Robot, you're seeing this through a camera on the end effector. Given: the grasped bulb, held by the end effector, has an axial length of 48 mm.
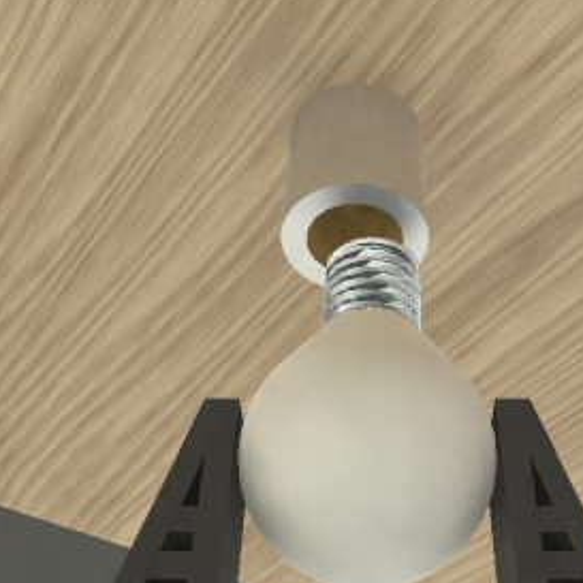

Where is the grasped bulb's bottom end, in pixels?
[372, 268]
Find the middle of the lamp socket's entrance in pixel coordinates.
[354, 240]
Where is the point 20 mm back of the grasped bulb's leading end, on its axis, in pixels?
[369, 377]
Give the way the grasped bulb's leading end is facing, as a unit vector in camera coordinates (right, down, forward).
[0.02, -0.76, 0.65]
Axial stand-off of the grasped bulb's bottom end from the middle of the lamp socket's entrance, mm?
5 mm
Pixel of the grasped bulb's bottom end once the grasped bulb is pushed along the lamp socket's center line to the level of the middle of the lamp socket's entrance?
[372, 243]
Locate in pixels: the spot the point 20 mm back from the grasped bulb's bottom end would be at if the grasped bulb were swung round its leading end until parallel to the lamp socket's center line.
[373, 375]
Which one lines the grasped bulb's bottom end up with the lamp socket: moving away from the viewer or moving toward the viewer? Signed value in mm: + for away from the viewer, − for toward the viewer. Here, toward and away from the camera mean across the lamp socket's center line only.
-1
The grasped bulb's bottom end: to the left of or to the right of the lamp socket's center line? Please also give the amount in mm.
right, 3 mm
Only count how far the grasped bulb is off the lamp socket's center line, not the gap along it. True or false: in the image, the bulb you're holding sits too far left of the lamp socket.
False
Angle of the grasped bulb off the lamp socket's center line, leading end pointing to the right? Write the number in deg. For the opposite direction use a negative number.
1
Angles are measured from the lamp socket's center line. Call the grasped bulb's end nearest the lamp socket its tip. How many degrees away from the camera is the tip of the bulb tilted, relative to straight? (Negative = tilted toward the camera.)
-2°
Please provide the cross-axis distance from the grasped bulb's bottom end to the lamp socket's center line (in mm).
3 mm
